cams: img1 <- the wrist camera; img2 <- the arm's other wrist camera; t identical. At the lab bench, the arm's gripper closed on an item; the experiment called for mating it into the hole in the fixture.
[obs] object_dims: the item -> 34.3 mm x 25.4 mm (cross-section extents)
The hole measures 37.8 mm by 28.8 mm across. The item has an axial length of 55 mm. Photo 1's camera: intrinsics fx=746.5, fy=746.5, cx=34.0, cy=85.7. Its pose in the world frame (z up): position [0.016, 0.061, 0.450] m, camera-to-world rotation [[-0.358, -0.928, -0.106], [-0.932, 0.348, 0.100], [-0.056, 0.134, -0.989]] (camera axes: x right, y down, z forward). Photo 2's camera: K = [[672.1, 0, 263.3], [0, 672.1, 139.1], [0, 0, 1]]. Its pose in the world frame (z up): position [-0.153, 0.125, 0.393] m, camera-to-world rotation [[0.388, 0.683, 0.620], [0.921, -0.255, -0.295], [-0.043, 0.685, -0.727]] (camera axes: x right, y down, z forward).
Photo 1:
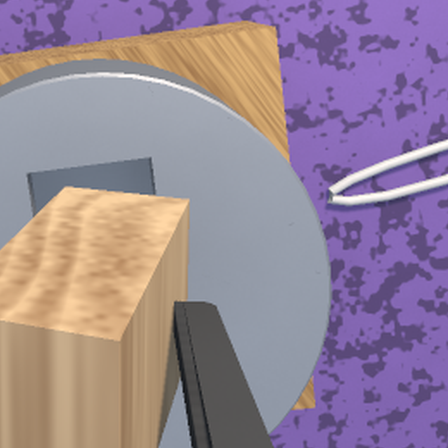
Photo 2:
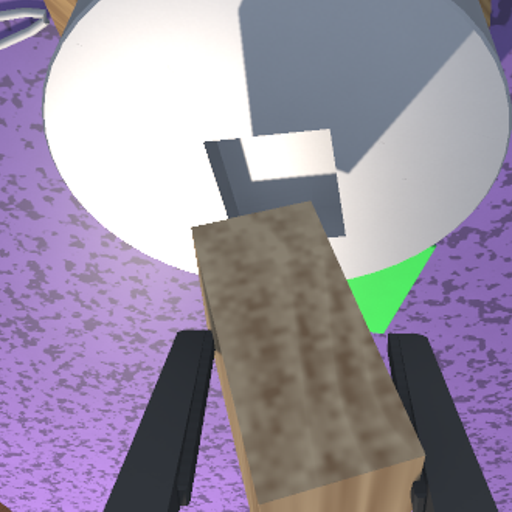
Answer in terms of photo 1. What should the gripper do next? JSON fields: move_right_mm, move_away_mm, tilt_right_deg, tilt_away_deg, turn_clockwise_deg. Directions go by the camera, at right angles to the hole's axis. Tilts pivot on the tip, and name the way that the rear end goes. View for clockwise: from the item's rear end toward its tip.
{"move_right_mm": -4.7, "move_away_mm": 0.9, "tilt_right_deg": 18, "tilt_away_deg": -1, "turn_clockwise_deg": -8}

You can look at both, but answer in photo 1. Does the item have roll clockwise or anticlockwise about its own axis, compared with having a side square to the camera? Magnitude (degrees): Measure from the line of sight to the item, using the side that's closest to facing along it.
Anticlockwise, 27°
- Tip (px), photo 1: (125, 273)
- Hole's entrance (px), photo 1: (99, 244)
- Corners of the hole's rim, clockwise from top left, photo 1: (26, 173), (151, 157), (171, 313), (49, 327)
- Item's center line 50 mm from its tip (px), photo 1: (40, 418)
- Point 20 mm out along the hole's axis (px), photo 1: (102, 277)
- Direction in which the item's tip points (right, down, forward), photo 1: [0.35, -0.18, 0.92]
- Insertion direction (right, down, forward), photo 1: [0.06, -0.13, 0.99]
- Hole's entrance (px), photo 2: (278, 192)
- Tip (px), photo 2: (255, 267)
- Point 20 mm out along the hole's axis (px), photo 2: (276, 259)
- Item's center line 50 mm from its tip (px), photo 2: (330, 495)
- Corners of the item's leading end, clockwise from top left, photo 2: (190, 226), (310, 200), (310, 301), (207, 327)
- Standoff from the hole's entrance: 21.2 mm
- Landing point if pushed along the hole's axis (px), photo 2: (260, 196)
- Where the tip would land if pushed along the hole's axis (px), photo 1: (119, 238)

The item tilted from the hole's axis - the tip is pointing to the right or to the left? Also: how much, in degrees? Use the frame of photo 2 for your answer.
Left, 17°

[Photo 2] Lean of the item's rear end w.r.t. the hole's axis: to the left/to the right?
Right

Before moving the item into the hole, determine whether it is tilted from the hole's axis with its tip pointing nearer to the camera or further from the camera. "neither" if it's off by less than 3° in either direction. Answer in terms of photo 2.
Further

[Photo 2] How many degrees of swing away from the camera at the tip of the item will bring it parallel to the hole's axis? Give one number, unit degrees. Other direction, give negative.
-5
